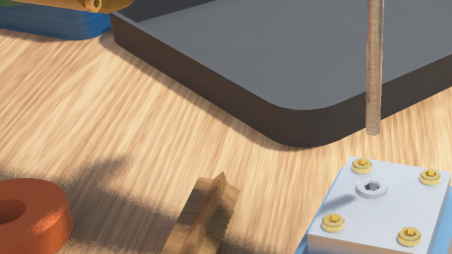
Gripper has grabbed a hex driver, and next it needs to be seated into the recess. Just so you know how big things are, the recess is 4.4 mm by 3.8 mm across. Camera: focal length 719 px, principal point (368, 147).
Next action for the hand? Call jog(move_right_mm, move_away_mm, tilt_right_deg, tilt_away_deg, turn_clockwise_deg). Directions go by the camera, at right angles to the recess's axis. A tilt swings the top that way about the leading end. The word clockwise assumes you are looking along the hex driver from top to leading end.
jog(0.1, -0.1, 0, 0, 0)

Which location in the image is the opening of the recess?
(371, 185)

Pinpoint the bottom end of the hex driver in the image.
(372, 132)

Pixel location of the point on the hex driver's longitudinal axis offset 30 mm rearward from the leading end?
(375, 30)

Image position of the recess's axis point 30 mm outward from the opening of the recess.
(374, 93)

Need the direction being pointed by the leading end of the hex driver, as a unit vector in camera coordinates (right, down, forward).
[-0.02, 0.85, 0.53]

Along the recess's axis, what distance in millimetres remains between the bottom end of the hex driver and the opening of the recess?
17.7 mm

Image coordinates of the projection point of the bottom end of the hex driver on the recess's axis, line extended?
(373, 132)

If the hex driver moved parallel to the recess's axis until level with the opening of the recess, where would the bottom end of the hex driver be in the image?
(371, 185)

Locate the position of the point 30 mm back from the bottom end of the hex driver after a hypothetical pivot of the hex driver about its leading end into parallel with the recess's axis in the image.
(375, 31)
